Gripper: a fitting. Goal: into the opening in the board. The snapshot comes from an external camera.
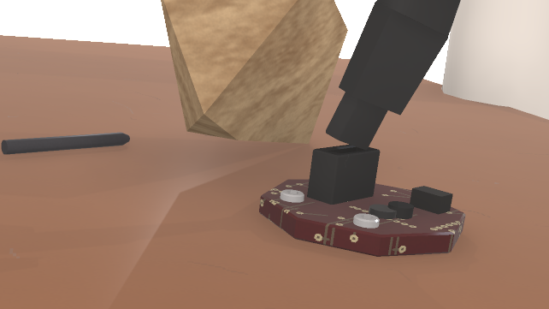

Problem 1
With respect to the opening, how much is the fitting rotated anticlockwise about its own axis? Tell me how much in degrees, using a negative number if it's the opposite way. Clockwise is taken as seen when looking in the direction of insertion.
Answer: -17
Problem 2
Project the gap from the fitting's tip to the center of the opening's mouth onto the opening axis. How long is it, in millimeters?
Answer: 2 mm
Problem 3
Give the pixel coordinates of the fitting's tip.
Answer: x=348, y=142
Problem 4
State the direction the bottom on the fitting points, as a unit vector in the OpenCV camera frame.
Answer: [-0.41, 0.86, 0.31]
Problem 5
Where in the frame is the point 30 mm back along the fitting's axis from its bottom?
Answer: x=404, y=34
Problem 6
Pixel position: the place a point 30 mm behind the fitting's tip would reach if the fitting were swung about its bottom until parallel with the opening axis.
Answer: x=365, y=23
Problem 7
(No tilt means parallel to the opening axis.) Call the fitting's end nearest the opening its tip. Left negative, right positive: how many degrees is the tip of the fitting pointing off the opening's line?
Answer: -19°
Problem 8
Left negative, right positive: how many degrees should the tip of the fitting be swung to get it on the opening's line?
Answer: 19°
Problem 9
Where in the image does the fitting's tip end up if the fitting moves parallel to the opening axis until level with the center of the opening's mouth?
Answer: x=347, y=149
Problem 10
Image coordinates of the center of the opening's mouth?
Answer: x=347, y=149
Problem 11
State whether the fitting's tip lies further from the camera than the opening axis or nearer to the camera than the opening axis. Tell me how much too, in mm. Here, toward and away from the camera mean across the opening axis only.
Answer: 0 mm
